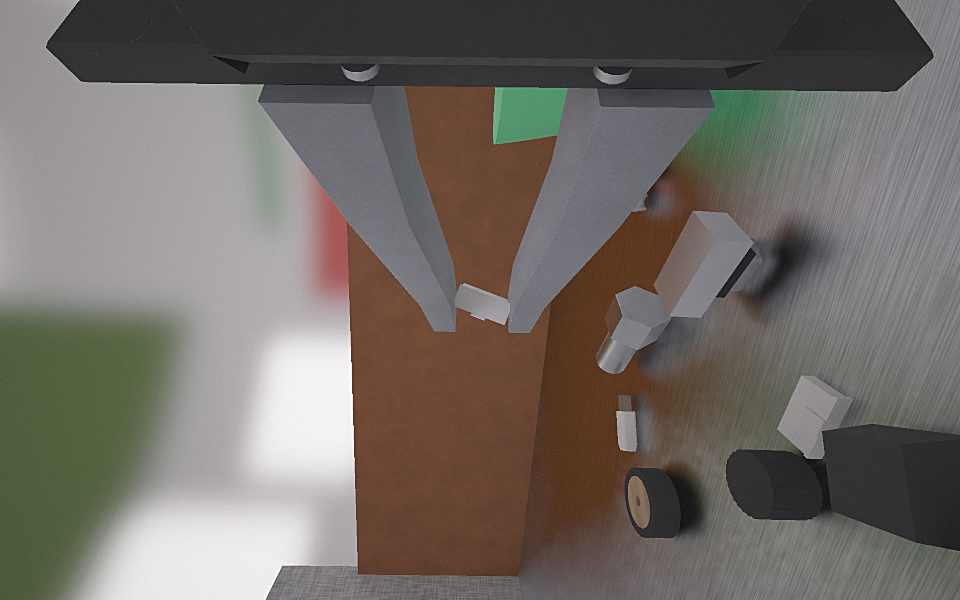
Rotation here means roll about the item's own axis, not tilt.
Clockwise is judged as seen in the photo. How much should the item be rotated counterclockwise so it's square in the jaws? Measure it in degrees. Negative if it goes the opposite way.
20
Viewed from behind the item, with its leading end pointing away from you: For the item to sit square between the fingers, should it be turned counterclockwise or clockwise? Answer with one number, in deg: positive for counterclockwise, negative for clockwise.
20
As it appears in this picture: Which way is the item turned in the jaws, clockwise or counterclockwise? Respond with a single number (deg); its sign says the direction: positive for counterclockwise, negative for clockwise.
-20
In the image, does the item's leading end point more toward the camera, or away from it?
Away
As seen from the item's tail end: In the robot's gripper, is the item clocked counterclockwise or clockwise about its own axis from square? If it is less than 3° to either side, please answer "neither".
Clockwise
